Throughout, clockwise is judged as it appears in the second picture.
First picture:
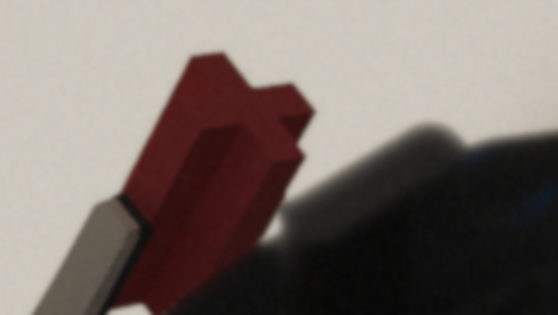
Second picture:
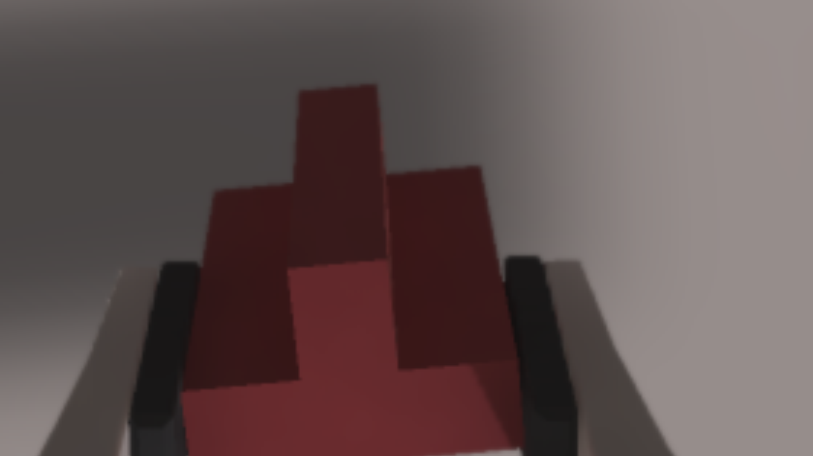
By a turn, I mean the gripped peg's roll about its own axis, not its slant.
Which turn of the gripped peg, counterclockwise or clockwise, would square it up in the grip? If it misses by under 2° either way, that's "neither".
Clockwise
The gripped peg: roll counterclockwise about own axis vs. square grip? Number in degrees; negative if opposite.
4.8
